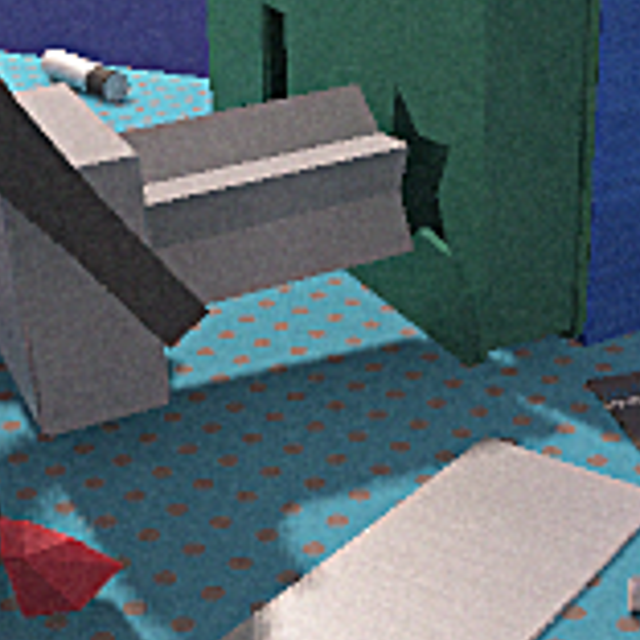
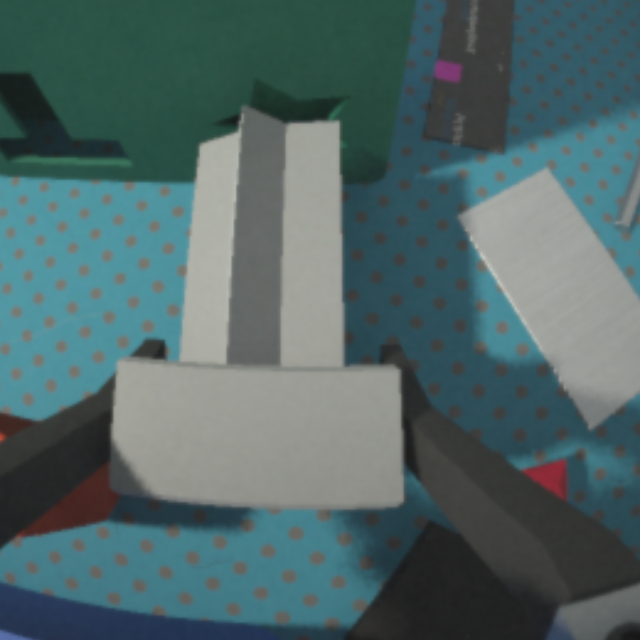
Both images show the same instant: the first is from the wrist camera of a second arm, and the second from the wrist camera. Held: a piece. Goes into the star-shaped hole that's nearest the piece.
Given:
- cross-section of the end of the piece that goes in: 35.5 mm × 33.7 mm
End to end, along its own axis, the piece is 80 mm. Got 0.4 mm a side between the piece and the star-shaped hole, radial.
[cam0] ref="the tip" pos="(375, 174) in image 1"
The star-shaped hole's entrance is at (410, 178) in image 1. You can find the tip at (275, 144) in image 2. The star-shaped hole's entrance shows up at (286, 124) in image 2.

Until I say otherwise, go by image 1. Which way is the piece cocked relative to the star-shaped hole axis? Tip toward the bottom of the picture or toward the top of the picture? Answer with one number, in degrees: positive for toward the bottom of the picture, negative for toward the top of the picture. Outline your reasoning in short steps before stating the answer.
Tip at (375, 174)
50 mm back along its center line: (141, 229)
If it were straight, that would be at (140, 217)
The difference has a component of 12.3 px toward the bottom of the picture
At about 5.36 px/mm, that's 12.3 / 5.36 = 2.3 mm
Its back end leans asin(2.3 / 50) = 3° that way, so its tip points toward the top of the picture
=> -3
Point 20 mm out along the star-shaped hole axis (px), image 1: (322, 195)
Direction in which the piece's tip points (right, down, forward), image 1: [0.85, -0.18, 0.50]
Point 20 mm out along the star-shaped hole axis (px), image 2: (283, 195)
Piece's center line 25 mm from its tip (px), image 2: (271, 242)
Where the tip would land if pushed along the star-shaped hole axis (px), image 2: (276, 121)
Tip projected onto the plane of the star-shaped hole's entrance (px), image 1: (405, 169)
